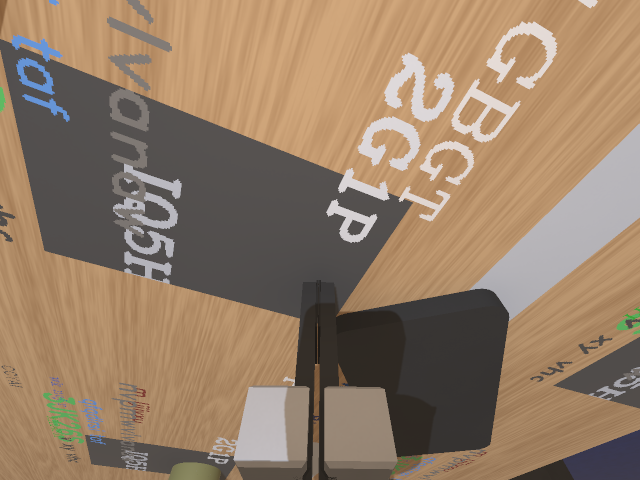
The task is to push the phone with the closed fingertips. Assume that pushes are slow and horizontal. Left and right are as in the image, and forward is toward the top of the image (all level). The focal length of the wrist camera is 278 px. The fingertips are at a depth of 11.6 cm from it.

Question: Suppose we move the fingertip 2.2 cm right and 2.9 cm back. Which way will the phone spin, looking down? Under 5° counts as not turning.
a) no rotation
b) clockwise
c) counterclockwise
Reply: a
